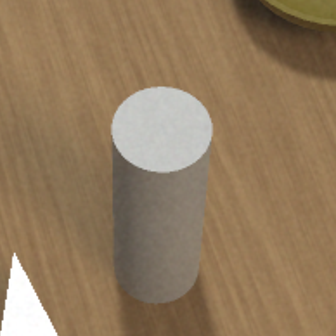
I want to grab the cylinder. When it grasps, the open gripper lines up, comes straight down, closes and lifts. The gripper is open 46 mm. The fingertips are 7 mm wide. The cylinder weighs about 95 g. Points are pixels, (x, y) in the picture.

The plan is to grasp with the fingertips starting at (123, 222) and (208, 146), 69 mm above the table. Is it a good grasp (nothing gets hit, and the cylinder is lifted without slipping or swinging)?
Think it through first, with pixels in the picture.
Way in: clear.
The fingers overlap it by 37 mm from their tips.
Width at the pads: 35 mm
Once gripped, the pads press on it head-on.
Weight: about 95 g
Center of mass: (158, 202), 3 mm horizontally from the middle of where it's gripped
The pads can hold that.
Answer: Yes.
